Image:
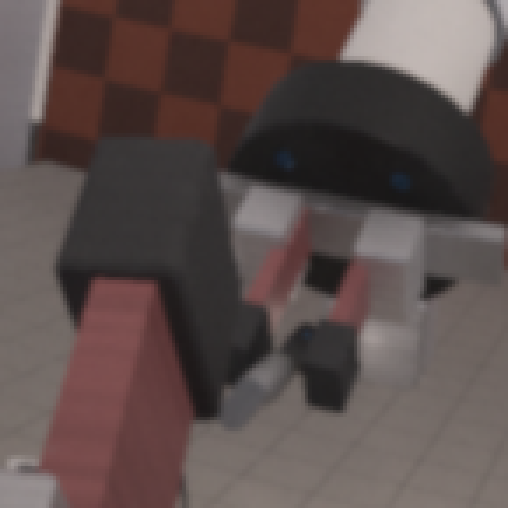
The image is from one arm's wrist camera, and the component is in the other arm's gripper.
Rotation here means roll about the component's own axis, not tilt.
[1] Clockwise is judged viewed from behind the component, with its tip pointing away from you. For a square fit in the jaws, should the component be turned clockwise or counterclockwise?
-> clockwise
